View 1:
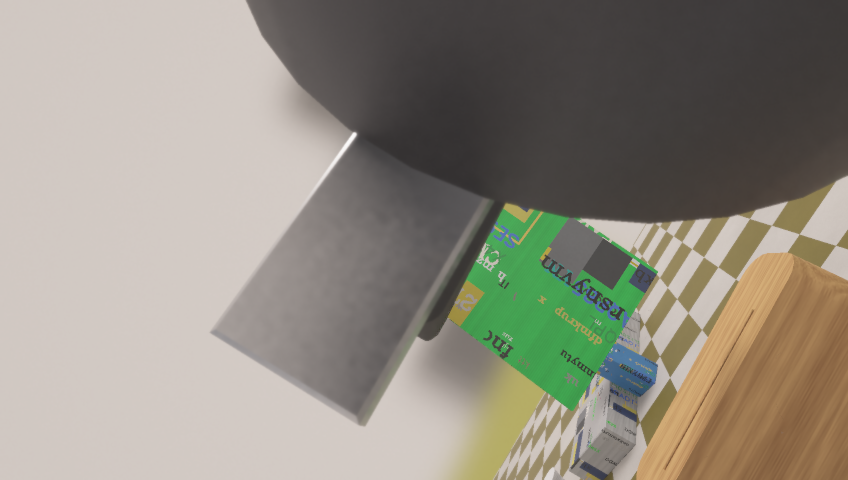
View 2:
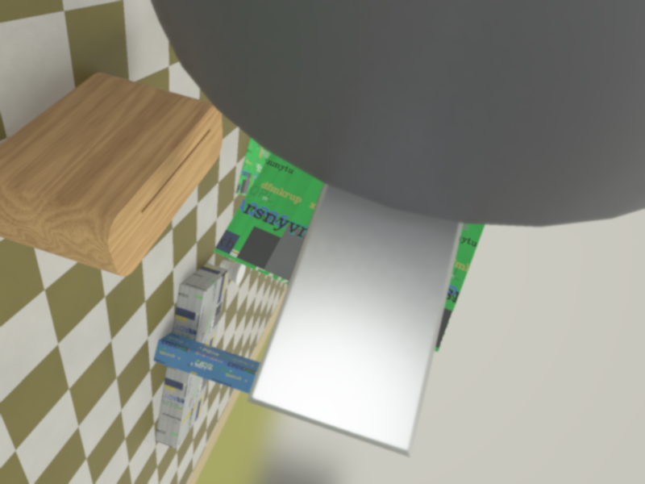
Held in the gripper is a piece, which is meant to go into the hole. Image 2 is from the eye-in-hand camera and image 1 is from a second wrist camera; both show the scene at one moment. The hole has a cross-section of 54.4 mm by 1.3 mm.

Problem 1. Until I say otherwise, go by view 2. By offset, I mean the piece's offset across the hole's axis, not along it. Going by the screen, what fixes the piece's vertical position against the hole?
Bring it higher
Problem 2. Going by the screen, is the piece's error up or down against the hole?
The error is down on the screen.
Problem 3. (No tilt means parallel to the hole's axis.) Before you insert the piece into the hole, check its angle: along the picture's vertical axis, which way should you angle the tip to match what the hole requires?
Down
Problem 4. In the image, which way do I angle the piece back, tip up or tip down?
Tip down
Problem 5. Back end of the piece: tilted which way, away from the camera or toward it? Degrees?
Toward the camera, 5°
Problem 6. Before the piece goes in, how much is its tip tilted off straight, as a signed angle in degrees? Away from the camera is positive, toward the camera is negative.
+5°
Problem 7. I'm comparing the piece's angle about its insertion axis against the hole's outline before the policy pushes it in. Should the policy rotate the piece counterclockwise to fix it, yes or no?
No.
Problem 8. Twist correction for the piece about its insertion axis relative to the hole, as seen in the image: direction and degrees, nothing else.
clockwise 21°
